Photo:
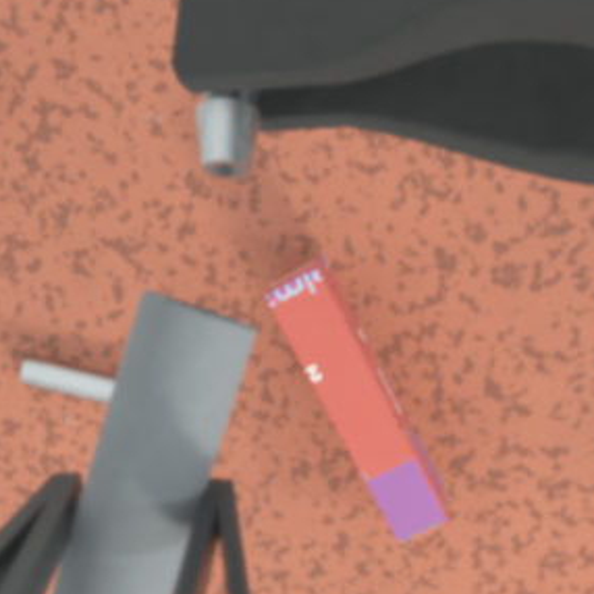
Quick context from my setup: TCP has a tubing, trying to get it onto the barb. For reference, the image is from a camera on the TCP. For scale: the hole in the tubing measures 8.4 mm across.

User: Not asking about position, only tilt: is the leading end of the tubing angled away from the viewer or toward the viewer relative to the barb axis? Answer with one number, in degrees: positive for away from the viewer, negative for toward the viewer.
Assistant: -15

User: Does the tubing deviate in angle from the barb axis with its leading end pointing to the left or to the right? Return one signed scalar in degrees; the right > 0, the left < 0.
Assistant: +15

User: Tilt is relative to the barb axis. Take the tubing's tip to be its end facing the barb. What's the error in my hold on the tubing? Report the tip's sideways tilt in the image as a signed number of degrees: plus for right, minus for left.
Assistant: 15°

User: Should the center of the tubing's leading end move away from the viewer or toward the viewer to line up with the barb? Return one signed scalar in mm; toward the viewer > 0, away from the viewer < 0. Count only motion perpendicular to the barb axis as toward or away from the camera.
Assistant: -11.9

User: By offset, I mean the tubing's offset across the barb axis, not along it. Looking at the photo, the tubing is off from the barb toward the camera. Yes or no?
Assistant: Yes
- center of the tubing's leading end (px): (200, 308)
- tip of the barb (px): (226, 170)
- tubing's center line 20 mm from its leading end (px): (147, 479)
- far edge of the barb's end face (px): (225, 179)
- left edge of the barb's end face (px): (200, 168)
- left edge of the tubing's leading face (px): (142, 288)
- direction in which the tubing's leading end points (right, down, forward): [0.33, -0.93, -0.18]
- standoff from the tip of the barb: 20.2 mm
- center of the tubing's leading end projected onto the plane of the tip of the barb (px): (208, 127)
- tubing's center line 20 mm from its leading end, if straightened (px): (193, 490)
